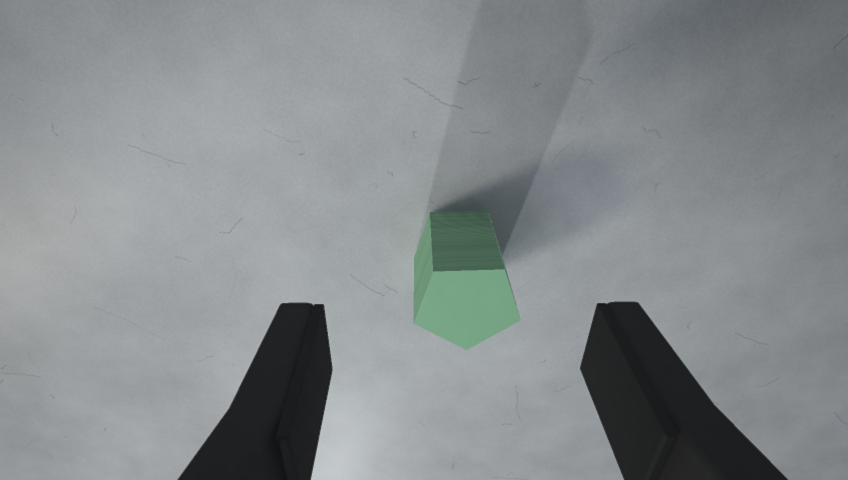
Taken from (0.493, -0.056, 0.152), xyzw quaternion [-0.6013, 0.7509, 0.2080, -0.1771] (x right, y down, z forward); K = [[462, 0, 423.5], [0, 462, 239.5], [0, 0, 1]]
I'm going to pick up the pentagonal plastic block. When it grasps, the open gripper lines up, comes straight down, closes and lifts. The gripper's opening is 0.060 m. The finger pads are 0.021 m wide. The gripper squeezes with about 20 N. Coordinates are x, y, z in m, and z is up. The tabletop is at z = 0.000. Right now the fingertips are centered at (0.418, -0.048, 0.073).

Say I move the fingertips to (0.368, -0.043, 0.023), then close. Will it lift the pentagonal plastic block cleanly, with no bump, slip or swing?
No.

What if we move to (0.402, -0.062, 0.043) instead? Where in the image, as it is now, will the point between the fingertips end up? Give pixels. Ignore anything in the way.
(503, 298)
